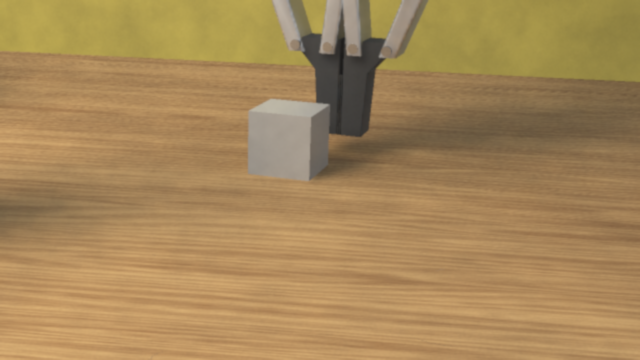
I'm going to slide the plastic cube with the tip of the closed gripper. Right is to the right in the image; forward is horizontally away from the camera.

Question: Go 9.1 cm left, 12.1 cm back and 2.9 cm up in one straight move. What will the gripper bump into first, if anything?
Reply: The plastic cube
